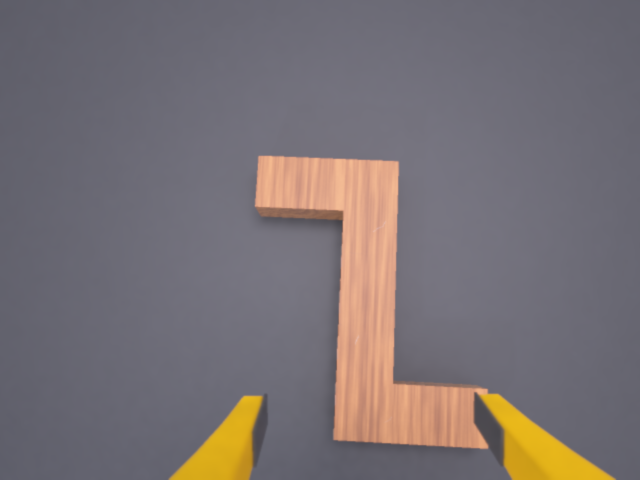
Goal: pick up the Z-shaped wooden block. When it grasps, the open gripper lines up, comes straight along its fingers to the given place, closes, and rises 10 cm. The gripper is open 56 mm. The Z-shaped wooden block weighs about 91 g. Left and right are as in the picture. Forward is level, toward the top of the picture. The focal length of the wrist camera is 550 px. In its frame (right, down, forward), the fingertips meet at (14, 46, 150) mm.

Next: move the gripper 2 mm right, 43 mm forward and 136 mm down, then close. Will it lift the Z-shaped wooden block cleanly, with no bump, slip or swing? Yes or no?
Yes
